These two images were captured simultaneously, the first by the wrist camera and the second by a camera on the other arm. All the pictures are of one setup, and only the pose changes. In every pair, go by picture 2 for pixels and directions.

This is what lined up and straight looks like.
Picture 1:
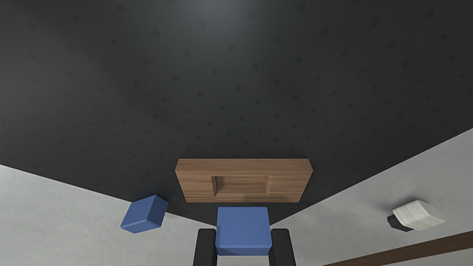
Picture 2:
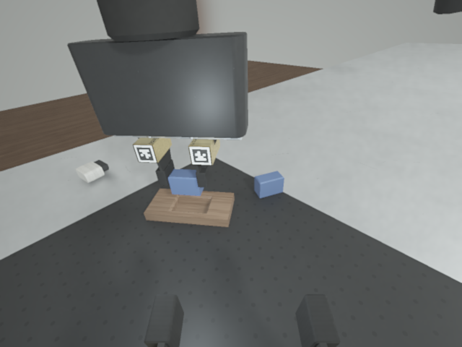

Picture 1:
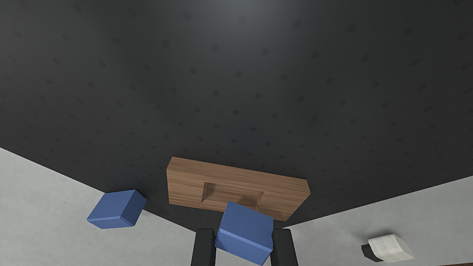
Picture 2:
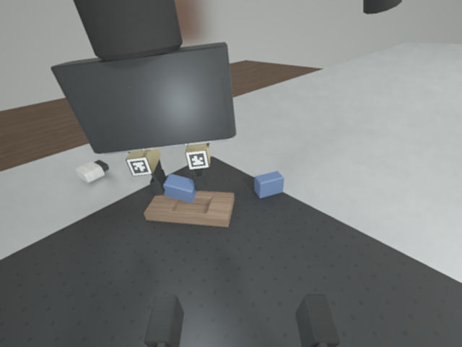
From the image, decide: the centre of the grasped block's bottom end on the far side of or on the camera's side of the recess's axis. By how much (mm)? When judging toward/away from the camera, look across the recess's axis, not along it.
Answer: 7 mm to the far side

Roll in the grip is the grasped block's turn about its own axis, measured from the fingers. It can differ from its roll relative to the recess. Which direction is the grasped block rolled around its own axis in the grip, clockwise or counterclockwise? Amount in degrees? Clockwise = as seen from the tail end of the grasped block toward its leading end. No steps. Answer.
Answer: 17° clockwise

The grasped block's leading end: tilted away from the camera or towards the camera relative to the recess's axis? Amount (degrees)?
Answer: 18° away

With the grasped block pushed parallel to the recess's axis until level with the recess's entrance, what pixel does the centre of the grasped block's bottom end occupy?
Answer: x=183, y=200

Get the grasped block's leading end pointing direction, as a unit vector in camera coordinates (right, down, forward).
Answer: [-0.12, 0.63, 0.77]

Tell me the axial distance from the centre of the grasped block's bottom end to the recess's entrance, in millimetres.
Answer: 8

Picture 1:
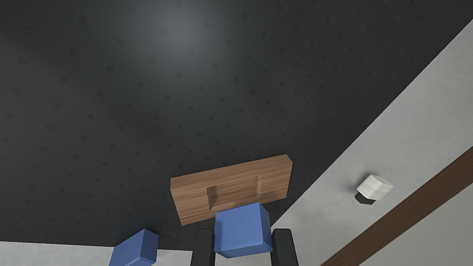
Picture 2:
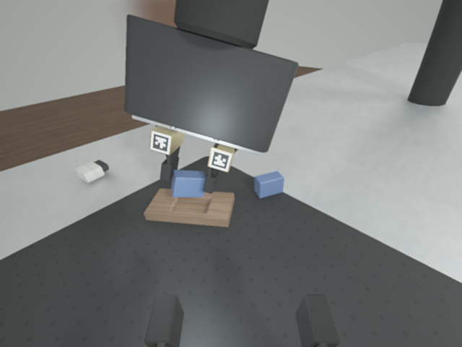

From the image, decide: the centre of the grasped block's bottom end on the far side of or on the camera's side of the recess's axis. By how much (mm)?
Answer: 6 mm to the camera's side

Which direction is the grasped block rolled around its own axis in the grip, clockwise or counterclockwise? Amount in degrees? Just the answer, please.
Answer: 28° counterclockwise

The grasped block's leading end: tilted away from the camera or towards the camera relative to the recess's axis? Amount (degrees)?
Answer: 2° towards

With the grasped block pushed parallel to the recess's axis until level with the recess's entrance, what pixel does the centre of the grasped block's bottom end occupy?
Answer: x=190, y=207

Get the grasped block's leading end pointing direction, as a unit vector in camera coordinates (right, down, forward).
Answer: [-0.24, 0.86, 0.45]

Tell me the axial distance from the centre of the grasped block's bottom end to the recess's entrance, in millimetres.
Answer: 18

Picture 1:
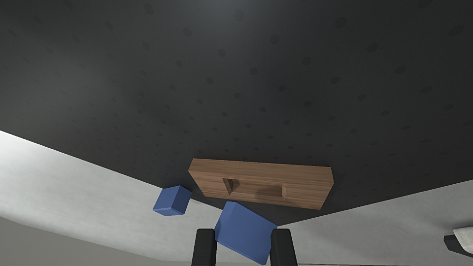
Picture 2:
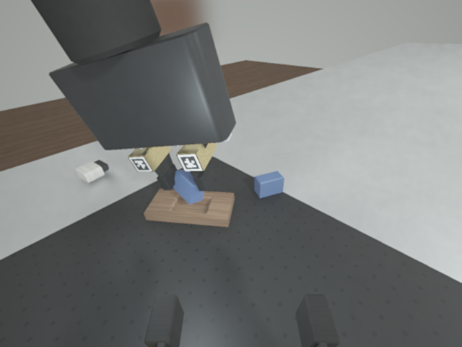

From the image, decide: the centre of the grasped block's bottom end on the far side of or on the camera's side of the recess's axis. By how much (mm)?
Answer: 4 mm to the camera's side

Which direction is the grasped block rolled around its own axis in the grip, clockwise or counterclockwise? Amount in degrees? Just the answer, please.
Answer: 25° clockwise

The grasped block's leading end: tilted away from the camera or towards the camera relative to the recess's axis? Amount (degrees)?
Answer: 1° towards

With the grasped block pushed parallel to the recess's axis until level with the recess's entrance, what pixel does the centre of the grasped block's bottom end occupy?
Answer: x=189, y=206

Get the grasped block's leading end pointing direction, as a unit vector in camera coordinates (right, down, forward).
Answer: [-0.25, 0.85, 0.46]

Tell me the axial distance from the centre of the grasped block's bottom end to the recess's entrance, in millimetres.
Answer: 15

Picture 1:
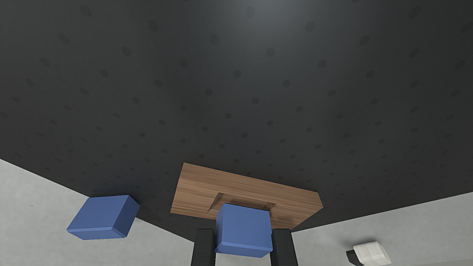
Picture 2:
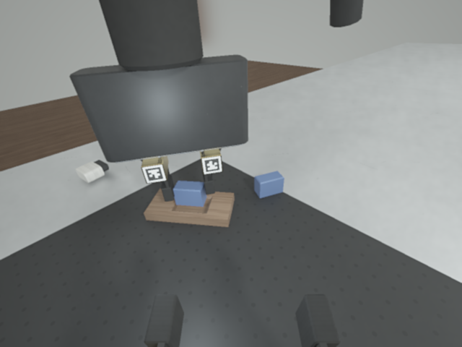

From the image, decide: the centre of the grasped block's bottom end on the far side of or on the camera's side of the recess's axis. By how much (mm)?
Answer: 2 mm to the far side

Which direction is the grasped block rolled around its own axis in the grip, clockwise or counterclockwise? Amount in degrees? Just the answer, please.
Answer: 20° clockwise

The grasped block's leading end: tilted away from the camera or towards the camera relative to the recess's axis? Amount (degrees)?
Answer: 0°

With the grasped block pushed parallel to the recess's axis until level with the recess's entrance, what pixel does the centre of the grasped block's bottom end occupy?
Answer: x=192, y=201

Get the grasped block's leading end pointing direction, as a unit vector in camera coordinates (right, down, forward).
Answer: [0.05, 0.82, 0.57]

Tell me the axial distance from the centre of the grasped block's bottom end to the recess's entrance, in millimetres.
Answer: 0

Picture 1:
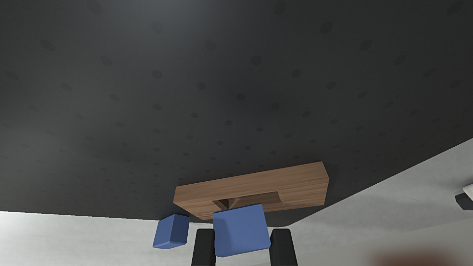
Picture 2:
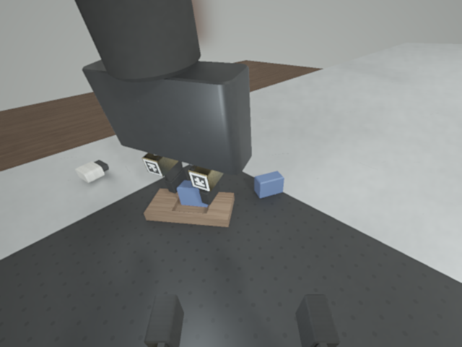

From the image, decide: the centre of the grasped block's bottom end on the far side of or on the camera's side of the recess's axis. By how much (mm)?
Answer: 4 mm to the camera's side

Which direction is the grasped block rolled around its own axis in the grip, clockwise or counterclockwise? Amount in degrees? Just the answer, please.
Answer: 9° counterclockwise

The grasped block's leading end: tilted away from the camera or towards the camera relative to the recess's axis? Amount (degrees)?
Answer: 8° towards

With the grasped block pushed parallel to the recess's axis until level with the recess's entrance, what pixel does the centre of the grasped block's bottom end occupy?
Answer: x=197, y=204

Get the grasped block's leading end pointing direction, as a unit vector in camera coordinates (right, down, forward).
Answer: [0.13, 0.88, 0.46]

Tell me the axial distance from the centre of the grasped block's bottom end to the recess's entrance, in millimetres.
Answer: 3
